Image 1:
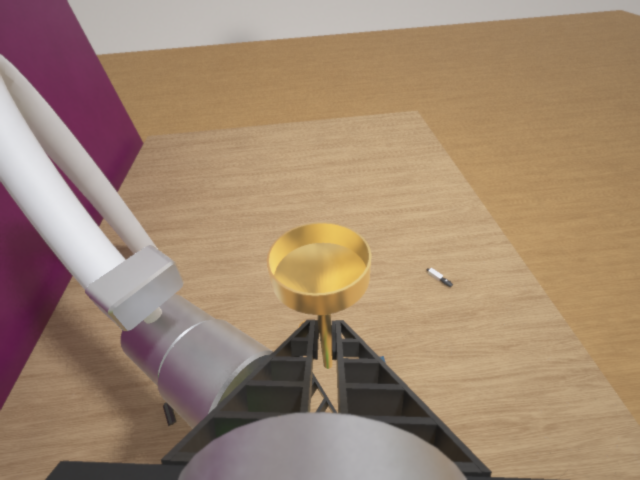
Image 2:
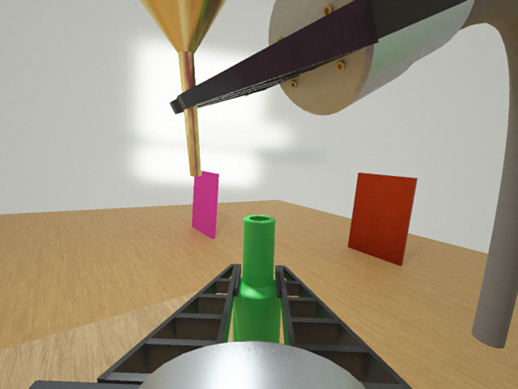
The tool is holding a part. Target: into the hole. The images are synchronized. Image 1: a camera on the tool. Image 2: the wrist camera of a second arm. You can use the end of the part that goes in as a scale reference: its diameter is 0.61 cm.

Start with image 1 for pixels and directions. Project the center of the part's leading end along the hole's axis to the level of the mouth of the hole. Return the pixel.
[327, 379]
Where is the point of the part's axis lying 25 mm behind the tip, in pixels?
[325, 338]
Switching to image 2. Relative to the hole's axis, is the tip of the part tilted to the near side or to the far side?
Far side
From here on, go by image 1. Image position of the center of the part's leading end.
[328, 364]
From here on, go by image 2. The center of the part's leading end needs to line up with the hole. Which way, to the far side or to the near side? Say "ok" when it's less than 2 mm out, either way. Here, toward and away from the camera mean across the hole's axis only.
Far side
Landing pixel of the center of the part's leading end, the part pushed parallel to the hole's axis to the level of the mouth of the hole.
[196, 227]
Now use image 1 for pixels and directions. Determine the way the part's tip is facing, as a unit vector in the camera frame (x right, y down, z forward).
[0.07, 0.76, 0.65]
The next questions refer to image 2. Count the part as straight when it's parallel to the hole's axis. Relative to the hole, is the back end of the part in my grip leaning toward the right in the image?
No
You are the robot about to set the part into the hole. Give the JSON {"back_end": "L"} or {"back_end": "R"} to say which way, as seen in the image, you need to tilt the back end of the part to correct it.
{"back_end": "R"}
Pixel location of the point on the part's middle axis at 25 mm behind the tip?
[190, 114]
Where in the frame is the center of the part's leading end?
[195, 175]
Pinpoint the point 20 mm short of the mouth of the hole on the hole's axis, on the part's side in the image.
[260, 180]
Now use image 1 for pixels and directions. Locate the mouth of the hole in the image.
[331, 453]
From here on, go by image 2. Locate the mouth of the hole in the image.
[259, 218]
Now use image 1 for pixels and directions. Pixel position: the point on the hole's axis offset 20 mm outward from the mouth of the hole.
[332, 445]
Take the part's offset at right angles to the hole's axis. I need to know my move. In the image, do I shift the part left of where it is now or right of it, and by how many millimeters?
Right of it, 1.3 mm
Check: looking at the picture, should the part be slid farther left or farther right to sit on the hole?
Farther right
